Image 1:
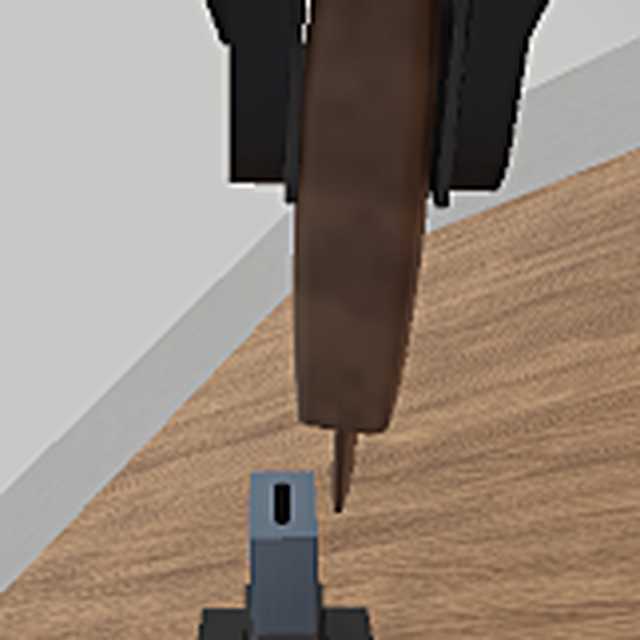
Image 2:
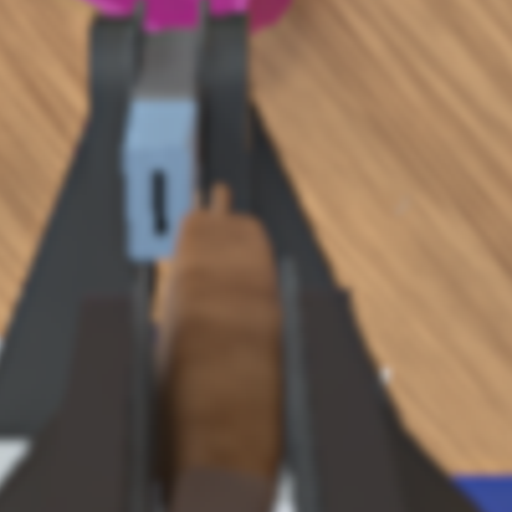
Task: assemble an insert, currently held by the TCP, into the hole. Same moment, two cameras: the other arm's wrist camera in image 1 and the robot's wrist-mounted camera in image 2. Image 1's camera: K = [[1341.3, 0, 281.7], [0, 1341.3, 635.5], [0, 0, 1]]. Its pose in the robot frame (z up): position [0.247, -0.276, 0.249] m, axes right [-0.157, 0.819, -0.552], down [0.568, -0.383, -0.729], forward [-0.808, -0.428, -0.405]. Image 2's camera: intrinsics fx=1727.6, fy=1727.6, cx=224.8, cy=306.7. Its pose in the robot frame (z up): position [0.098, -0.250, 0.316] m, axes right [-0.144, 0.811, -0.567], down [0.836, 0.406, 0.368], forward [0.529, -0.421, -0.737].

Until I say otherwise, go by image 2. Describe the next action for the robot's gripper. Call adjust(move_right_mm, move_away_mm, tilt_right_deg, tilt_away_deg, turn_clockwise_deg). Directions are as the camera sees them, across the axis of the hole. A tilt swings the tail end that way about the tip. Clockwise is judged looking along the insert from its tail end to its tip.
adjust(-4.3, 0.4, -3, 0, -13)
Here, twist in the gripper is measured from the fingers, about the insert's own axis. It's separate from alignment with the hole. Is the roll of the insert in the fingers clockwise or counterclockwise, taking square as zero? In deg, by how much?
13 degrees clockwise
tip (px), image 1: (341, 500)
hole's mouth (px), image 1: (282, 503)
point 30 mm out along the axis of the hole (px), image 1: (274, 61)
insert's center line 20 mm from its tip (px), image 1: (361, 225)
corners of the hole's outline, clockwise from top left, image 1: (274, 483), (290, 483), (291, 523), (274, 524)
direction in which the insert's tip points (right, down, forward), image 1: [-0.04, 0.82, 0.57]
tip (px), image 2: (214, 205)
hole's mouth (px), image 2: (159, 203)
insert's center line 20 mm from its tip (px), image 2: (218, 347)
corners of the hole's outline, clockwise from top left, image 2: (150, 169), (165, 169), (168, 236), (153, 236)
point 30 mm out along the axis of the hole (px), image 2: (128, 431)
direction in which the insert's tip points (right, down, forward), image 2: [-0.02, -0.53, 0.85]
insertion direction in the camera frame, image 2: [0.03, -0.53, 0.85]
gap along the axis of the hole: 0.2 mm
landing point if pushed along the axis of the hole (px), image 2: (214, 204)
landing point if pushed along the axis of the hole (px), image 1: (341, 502)
